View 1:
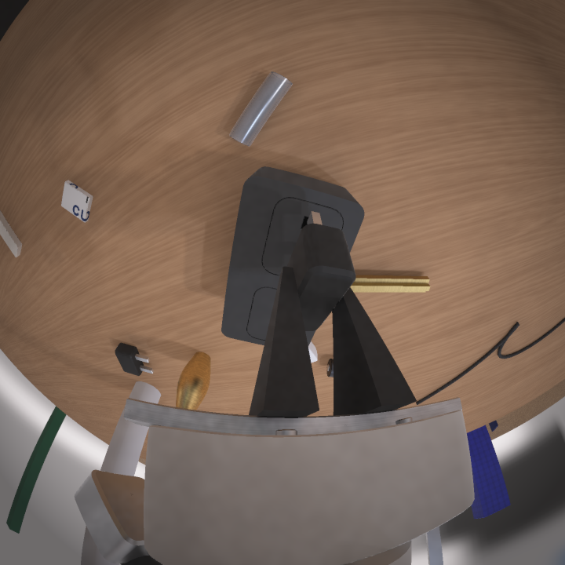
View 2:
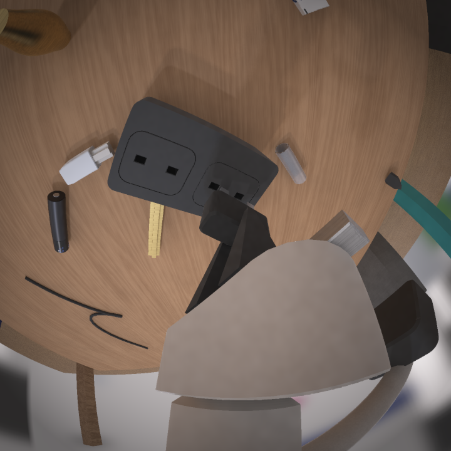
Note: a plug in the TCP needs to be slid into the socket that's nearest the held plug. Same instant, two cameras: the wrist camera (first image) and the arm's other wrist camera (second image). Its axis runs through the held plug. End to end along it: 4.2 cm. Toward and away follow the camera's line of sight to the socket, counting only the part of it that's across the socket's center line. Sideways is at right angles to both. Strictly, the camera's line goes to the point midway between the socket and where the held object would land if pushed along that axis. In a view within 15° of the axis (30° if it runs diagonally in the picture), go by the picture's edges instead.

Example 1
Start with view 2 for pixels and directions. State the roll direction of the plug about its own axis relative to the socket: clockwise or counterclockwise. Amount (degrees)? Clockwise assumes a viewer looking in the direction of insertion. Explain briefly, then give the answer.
Across its leading end, its midline runs from (220, 188) to (252, 207)
Matched to the socket, that would run from (219, 188) to (252, 206)
So it's rolled about 1° clockwise
=> 1 deg clockwise
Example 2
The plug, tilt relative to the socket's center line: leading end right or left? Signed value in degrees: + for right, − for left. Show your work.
Leading end at (236, 197)
30 mm back along its center line: (236, 223)
If it were straight, that would be at (251, 223)
The difference has a component of 13.2 px left
At about 1.63 px/mm, that's 13.2 / 1.63 = 8.1 mm
Its rear end leans asin(8.1 / 30) = 16° that way, so its leading end points right
=> 16
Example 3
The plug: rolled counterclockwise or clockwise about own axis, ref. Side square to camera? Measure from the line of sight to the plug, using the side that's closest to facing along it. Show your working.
Across its leading end, its midline runs from (220, 188) to (252, 207)
Square to the camera, that would run from (217, 197) to (255, 198)
So it's rolled about 34° clockwise
=> clockwise
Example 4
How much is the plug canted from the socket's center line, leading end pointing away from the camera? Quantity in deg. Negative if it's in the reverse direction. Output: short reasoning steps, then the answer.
Leading end at (236, 197)
30 mm back along its center line: (236, 223)
If it were straight, that would be at (251, 223)
The difference has a component of 5.6 px closer to the camera
At about 1.15 px/mm, that's 5.6 / 1.15 = 4.9 mm
Its rear end leans asin(4.9 / 30) = 9° that way, so its leading end points farther from the camera
=> 9
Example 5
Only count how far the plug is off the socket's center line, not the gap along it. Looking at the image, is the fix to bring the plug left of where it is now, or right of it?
The fix is to bring it left.
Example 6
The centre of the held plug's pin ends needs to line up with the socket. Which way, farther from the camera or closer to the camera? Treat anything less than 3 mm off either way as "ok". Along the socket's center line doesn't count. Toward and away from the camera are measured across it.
closer
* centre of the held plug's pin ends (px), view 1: (305, 234)
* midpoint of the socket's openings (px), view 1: (301, 243)
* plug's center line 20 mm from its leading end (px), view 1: (309, 263)
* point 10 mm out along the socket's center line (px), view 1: (301, 251)
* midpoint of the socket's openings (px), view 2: (227, 191)
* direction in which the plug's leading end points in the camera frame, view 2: [0.05, -0.64, 0.77]
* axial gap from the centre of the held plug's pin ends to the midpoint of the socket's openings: 4.2 mm
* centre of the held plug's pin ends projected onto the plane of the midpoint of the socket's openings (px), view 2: (234, 195)
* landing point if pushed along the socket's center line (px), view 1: (305, 231)
